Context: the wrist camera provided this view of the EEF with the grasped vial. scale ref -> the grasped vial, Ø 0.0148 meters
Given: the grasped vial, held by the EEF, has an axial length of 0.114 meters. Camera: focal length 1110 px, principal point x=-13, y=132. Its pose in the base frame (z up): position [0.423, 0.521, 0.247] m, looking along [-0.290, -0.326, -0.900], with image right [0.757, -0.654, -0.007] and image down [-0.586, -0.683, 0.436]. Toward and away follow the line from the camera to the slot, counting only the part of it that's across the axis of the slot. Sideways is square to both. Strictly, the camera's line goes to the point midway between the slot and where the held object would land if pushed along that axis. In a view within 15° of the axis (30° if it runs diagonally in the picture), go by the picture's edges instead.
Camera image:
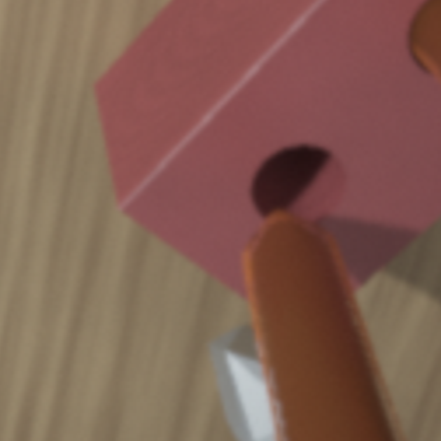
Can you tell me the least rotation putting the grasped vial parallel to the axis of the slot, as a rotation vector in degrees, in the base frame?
[5, 3, 0]

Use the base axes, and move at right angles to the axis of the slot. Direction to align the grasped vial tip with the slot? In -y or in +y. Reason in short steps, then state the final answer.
Move right ≈ 5.1 mm, along [0.98, -0.22, 0.00]
Move away from the camera ≈ 0.6 mm, along [-0.22, -0.98, 0.00]
y: 5.1 × -0.22 + 0.6 × -0.98 = -1.7 mm
Answer: -y

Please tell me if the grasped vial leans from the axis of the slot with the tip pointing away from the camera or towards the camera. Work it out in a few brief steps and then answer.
Tip at x=280, y=219
50 mm back along its center line: x=331, y=410
If it were straight, that would be at x=371, y=421
The difference has a component of 22.7 px towards the camera
At about 6.2 px/mm, that's 22.7 / 6.2 = 3.7 mm
Its tail end leans asin(3.7 / 50) = 4° that way, so its tip points away from the camera
Answer: away

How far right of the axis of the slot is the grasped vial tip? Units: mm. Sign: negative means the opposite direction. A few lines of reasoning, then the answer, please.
Tip at x=280, y=219, slot at x=298, y=186
Gap along the axis ≈ 7.9 mm
Pushed straight in, it lands at x=269, y=196
Its miss has a component of 30.5 px left
Scale that way ≈ 5.94 px/mm
Offset = 30.5 / 5.94 = 5.1 mm
Answer: -5.1

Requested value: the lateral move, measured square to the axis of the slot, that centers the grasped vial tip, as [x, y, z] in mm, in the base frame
[4.9, -1.7, 0.0]

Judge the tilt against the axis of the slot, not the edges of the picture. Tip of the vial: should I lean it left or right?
Left.

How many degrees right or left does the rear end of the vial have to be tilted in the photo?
4° right.

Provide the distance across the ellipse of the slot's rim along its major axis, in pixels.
98

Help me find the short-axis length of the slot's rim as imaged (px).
81

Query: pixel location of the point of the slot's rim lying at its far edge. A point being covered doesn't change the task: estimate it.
x=315, y=223

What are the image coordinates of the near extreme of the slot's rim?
x=280, y=149

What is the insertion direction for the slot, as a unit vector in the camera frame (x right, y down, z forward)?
[0.01, -0.44, 0.90]

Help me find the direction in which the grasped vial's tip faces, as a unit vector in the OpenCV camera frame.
[0.11, -0.41, 0.91]

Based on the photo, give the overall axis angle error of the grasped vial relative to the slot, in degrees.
6
